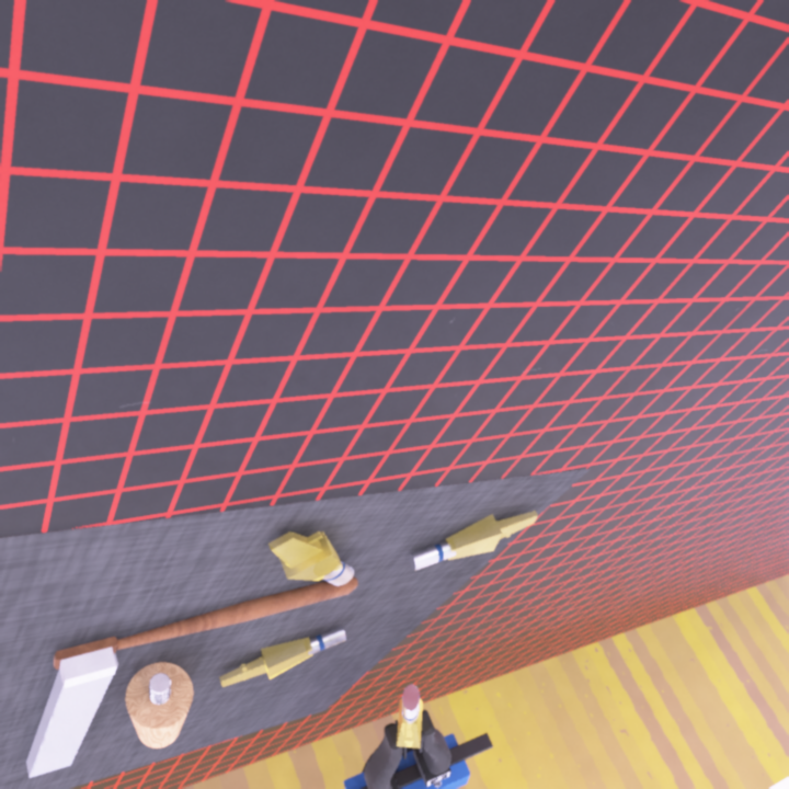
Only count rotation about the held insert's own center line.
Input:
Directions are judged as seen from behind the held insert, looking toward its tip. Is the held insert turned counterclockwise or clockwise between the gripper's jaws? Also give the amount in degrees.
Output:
27° counterclockwise
